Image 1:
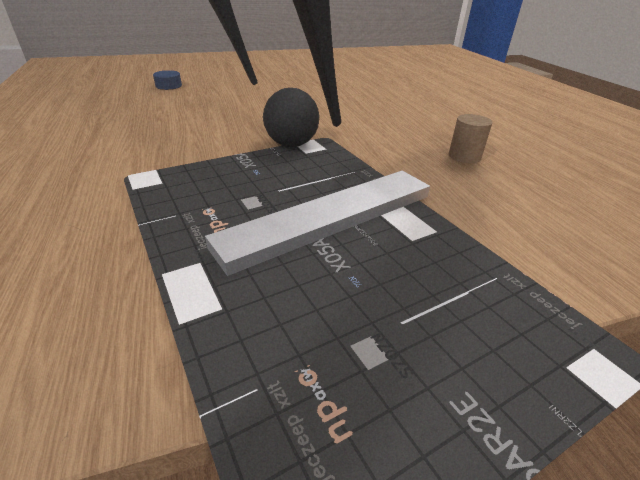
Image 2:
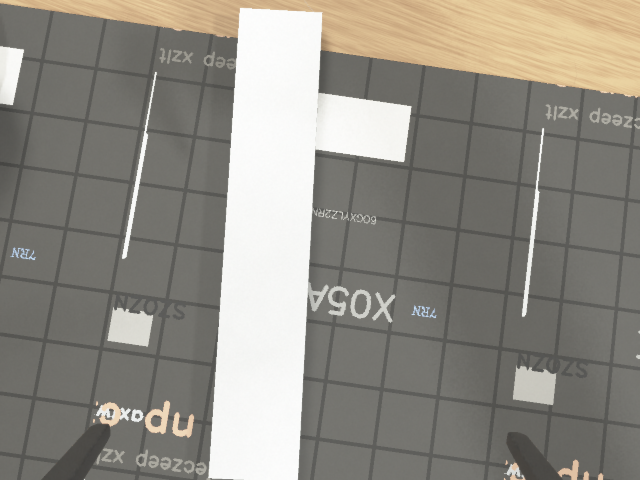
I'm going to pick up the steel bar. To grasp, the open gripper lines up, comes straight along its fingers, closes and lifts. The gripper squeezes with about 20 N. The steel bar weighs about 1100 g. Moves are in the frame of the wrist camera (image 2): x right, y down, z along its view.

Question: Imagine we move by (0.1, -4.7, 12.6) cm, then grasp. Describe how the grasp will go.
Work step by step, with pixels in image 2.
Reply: Open fingertips: (222, 238) and (411, 243)
Their height above the table: 0.8 cm
Way in: clear.
The fingers overlap it by 0.7 cm from their tips.
Width at the pads: 4.2 cm
Once gripped, the pads press on it head-on.
Weight: about 1100 g
Center of mass: (269, 237)
The pads can hold that.
Answer: It's held firmly, and lifts cleanly.

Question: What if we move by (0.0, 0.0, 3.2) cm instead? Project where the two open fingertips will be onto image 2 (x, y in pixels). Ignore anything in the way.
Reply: (156, 387) and (465, 394)

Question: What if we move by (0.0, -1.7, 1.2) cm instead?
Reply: (130, 349) and (488, 357)
